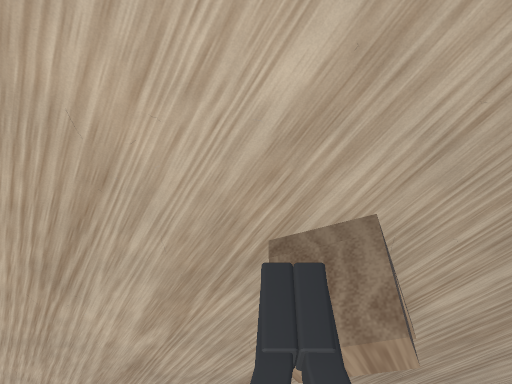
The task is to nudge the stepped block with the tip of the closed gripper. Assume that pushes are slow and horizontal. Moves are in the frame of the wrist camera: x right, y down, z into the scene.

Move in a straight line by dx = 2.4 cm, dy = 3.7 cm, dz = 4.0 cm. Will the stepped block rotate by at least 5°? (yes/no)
no

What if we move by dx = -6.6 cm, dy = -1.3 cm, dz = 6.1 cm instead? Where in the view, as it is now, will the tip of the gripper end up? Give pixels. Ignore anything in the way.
(141, 219)
